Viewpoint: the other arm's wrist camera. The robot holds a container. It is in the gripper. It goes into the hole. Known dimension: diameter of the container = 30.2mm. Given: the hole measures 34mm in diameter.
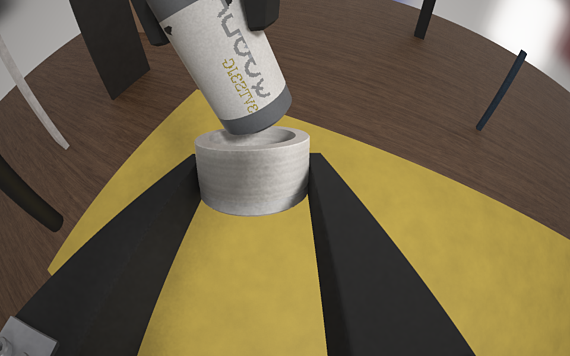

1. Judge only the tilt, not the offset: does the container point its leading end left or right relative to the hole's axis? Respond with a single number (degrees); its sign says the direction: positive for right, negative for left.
+23.1

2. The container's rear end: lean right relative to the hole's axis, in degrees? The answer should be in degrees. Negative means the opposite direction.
-23.1

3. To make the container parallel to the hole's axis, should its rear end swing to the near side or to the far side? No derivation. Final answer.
far side

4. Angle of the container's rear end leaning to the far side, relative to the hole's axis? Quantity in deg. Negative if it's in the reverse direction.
-23.9

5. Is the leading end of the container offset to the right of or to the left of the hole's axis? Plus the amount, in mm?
3 mm right

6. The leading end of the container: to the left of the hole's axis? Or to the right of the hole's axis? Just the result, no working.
right

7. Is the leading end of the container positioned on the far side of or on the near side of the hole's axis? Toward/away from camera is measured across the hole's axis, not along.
far side

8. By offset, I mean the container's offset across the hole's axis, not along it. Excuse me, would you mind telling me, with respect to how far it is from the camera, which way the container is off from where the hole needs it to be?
Too far from the camera
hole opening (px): [251, 135]
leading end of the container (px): [258, 113]
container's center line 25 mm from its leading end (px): [231, 62]
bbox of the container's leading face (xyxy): [230, 95, 288, 135]
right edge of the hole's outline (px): [295, 133]
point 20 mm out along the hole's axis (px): [250, 83]
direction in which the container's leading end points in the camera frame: [0.35, 0.63, 0.69]
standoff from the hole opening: 7 mm
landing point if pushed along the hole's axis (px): [259, 131]
